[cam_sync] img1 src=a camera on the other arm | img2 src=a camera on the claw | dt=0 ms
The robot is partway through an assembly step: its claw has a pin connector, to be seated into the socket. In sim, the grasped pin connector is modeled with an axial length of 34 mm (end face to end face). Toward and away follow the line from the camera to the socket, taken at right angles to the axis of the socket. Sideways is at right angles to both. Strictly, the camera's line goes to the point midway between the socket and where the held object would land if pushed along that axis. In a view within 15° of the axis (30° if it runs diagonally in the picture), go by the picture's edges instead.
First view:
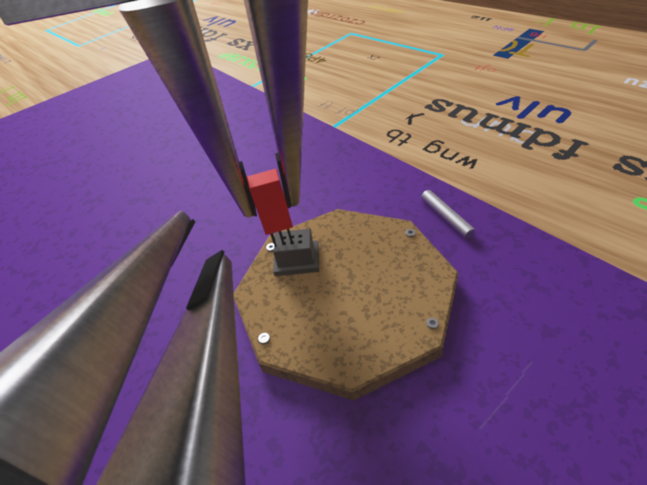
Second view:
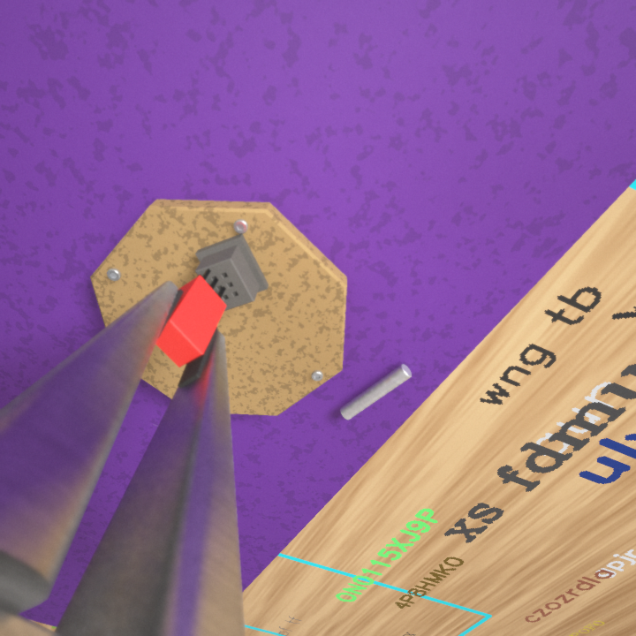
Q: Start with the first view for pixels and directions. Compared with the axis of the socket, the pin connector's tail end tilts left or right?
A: Left

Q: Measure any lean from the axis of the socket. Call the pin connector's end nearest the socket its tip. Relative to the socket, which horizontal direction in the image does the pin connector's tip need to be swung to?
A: Left

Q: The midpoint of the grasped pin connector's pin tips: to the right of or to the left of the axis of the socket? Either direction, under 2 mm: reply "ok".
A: Left

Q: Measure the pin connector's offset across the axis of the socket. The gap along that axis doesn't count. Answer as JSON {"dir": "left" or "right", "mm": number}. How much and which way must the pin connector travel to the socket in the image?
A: {"dir": "right", "mm": 4.0}

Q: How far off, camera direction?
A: 1.3 mm too close to the camera.

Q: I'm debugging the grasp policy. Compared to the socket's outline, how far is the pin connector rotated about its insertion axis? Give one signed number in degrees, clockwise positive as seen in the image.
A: -12°
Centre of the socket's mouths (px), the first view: (292, 239)
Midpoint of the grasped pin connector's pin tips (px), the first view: (282, 241)
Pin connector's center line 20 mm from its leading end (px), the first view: (271, 205)
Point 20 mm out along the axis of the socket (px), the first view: (283, 204)
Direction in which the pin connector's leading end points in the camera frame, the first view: [0.15, 0.68, 0.71]
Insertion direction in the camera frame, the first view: [0.12, 0.69, 0.72]
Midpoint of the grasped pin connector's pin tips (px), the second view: (211, 282)
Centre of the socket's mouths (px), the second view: (225, 286)
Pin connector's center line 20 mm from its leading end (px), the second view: (191, 316)
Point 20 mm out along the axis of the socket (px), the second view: (208, 322)
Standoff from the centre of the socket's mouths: 1.9 mm
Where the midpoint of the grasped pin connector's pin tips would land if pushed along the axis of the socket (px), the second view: (213, 279)
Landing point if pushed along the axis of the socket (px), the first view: (283, 244)

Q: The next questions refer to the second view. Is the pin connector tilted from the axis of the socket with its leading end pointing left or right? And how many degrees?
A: Right, 2°

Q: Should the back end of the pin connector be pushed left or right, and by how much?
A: Right, 2°
